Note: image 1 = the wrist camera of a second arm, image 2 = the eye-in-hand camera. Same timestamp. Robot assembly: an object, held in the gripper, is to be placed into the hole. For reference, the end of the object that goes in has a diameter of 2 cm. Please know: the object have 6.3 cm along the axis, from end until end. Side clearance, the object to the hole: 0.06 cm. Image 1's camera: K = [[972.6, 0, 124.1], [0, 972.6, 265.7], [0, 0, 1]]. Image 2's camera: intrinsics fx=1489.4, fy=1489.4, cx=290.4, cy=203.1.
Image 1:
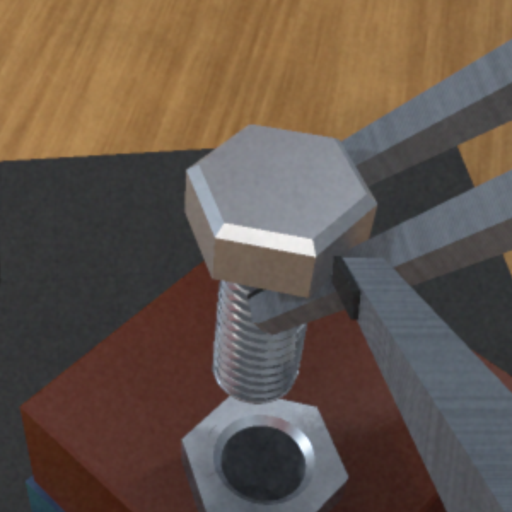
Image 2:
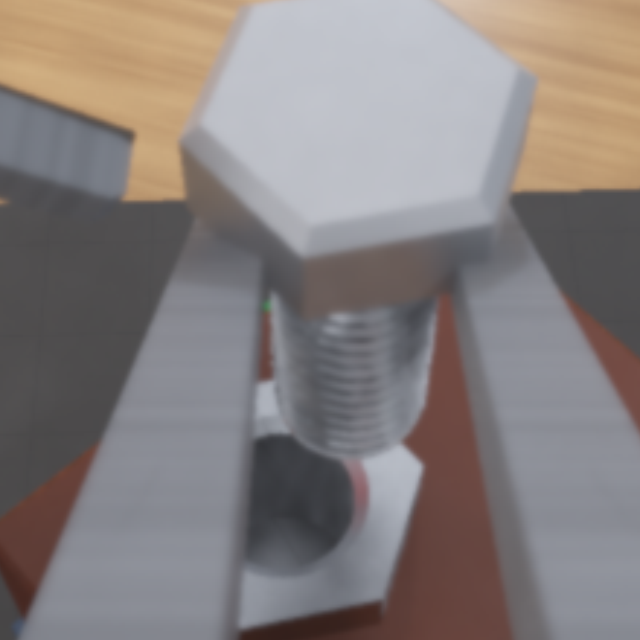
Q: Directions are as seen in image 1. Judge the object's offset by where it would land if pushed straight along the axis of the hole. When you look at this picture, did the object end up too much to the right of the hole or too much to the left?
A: left
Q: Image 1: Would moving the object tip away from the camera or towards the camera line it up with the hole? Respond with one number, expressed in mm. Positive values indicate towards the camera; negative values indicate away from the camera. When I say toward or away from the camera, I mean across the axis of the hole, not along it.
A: 8
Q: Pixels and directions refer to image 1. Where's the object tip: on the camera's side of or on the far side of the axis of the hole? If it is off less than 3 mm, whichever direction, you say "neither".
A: far side
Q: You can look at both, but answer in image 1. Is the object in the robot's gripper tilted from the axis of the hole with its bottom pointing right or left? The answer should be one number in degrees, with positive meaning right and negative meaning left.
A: 0
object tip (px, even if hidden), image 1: (254, 370)
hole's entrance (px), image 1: (264, 458)
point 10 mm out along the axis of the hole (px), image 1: (267, 437)
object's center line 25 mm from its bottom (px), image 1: (263, 304)
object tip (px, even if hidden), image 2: (349, 394)
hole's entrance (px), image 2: (282, 493)
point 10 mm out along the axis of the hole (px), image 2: (280, 464)
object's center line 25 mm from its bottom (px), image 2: (353, 296)
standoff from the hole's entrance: 25 mm
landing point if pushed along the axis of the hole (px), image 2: (346, 473)
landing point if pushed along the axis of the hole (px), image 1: (246, 426)
